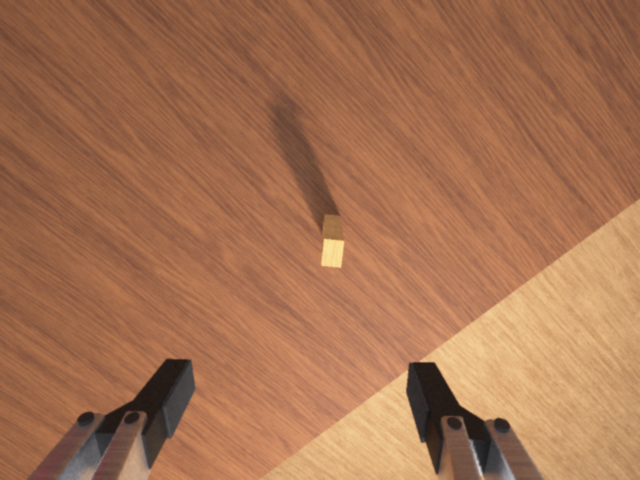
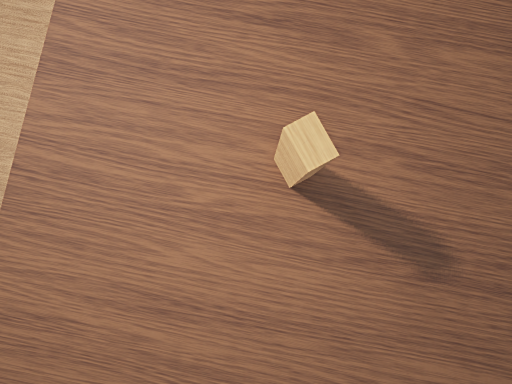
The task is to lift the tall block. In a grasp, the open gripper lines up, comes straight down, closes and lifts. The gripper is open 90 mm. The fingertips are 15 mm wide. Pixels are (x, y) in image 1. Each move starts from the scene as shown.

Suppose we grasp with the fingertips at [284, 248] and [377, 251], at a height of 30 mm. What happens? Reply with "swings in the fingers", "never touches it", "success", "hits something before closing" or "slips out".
success

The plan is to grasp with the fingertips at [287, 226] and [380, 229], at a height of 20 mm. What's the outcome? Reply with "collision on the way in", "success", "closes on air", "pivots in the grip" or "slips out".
success

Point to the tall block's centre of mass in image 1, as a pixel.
[331, 238]

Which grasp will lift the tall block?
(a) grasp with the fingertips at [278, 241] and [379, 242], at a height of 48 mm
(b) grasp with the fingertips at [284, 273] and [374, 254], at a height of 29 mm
(a)

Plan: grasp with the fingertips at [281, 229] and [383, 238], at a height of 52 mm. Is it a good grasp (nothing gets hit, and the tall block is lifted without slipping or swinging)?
Yes.

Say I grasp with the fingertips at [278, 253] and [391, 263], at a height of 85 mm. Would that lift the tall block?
No.
